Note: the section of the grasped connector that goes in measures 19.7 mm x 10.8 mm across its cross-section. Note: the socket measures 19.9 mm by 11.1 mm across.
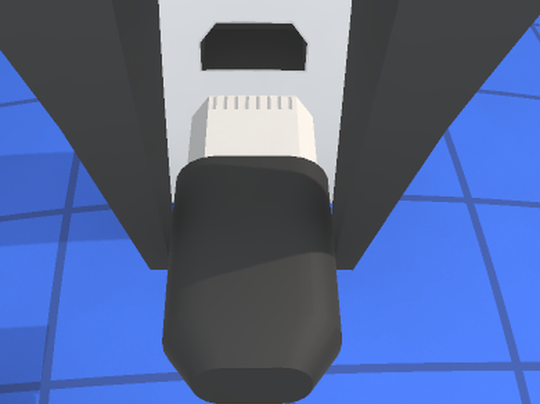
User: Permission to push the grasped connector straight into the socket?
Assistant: Yes. It's lined up and straight, so guide it straight in.
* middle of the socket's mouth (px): (253, 46)
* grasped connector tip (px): (252, 120)
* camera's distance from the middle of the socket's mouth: 13.7 cm
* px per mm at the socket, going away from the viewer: 4.2
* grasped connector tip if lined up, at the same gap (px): (252, 119)
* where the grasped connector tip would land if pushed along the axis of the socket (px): (253, 47)
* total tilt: 0.4°
